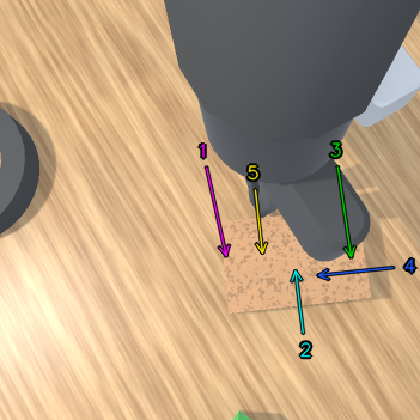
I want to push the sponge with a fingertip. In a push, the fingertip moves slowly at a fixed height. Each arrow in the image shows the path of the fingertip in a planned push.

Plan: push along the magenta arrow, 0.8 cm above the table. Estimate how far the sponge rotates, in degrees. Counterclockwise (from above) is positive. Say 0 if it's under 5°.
20
